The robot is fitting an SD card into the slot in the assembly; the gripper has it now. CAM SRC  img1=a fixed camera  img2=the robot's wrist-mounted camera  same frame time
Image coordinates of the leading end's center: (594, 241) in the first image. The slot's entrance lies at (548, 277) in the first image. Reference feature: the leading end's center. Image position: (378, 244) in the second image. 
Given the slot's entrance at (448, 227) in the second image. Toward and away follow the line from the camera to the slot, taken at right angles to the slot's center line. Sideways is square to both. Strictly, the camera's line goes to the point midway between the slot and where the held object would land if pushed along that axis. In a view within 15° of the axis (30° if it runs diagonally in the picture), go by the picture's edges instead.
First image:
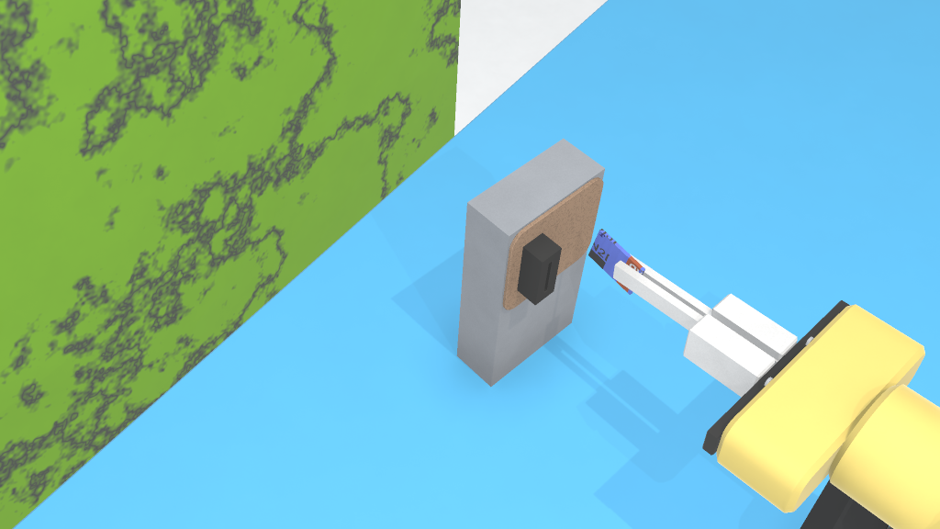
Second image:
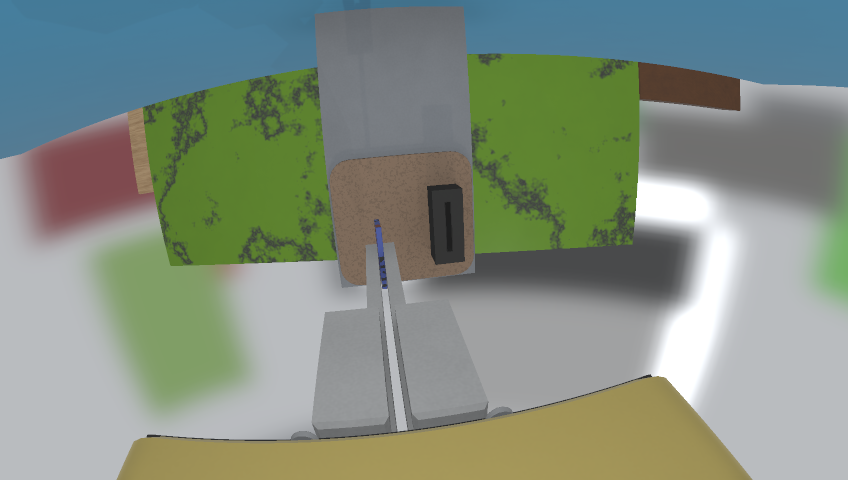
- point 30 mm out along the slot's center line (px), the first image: (590, 311)
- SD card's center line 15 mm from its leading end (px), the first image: (614, 260)
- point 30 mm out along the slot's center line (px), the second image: (464, 247)
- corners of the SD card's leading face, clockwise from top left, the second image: (373, 219), (378, 218), (383, 269), (379, 270)
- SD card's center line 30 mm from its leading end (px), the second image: (381, 257)
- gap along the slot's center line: 1.9 mm
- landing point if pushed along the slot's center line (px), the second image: (378, 243)
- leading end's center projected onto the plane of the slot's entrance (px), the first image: (592, 239)
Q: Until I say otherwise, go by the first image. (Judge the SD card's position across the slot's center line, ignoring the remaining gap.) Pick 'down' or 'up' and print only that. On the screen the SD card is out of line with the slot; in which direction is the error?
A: up
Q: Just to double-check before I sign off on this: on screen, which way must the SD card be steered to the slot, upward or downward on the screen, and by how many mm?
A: Downward, 30.1 mm
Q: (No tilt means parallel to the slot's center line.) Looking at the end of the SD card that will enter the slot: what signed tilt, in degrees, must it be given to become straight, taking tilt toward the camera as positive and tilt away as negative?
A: -7°
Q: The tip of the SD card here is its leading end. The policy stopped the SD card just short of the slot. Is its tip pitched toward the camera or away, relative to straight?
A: Its tip is pitched toward the camera.
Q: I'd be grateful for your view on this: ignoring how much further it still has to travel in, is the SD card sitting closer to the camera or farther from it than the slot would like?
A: farther
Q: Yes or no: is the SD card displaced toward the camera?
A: No
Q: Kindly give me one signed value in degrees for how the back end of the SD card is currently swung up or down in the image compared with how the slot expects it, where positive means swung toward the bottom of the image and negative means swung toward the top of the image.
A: +5°
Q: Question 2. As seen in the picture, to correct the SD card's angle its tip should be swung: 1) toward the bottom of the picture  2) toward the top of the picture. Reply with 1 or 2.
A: 1
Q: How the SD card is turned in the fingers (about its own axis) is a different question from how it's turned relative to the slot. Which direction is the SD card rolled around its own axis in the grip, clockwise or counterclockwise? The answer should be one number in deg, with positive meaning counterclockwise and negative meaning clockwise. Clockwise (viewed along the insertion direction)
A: 0
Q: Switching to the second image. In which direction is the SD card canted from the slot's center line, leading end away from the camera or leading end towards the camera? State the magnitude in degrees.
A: away, 8°
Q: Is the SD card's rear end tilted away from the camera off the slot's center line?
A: no
